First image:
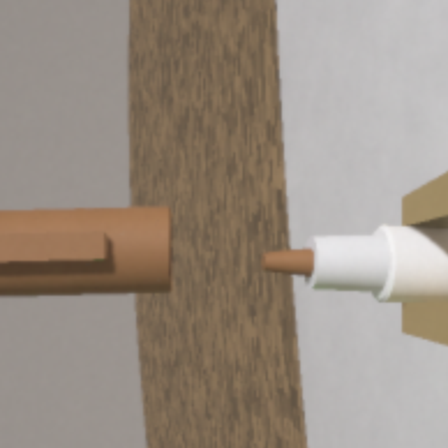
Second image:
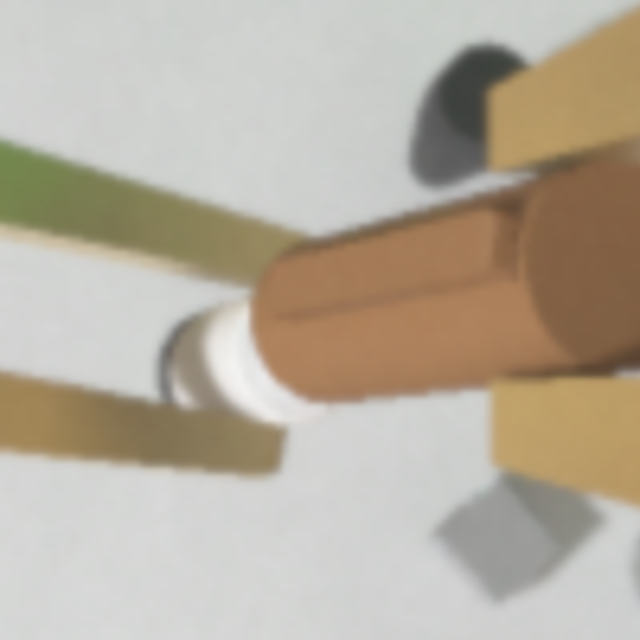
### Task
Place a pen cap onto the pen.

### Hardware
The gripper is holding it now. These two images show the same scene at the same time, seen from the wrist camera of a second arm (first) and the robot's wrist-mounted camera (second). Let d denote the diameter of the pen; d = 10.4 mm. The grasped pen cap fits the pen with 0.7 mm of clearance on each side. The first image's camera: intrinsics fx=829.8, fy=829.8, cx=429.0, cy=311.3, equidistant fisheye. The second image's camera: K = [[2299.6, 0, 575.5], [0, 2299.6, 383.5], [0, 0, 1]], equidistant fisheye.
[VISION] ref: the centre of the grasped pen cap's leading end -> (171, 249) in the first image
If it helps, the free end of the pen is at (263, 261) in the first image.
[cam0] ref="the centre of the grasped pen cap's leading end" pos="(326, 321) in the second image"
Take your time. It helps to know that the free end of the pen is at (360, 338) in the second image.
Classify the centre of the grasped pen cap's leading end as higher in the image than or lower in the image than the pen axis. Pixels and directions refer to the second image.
Higher

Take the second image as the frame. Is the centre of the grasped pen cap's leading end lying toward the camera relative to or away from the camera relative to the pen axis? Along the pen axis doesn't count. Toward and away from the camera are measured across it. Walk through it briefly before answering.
The second image: leading end at (326, 321), pen at (360, 338)
The first image: leading end at (171, 249), pen at (263, 261)
Let g be the gap along the axis, d the offset away from the second image's camera, and s the offset downward in the second image
s ≈ -2.2 mm
In the second image it looks -2.4 mm out along the axis: 0.29 g + 0.96 d + 0.02 s = -2.4
In the first image it looks 15.0 mm out along the axis: 0.98 g + 0.19 d + 0.1 s = 15.0
Solving: g = 17.0 mm, d = -7.6 mm
=> Toward

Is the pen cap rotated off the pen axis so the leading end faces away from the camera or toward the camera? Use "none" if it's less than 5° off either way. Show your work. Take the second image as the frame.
If it were straight, the pen cap would be seen about 16° from end-on
It's seen about 23° from end-on
Its rear end leans 23 - 16 = 7° away from the camera, so its leading end points toward the camera
=> Toward
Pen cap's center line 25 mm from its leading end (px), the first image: (20, 253)
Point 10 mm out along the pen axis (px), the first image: (207, 260)
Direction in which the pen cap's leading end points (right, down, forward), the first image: [0.96, -0.03, 0.29]
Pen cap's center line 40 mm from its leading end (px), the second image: (557, 278)
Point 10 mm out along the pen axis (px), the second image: (393, 330)
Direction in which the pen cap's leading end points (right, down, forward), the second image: [-0.48, 0.05, 0.87]
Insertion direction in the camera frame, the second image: [-0.37, 0.05, 0.93]
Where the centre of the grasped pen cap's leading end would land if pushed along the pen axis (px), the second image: (276, 335)
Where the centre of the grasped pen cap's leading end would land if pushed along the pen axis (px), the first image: (273, 251)
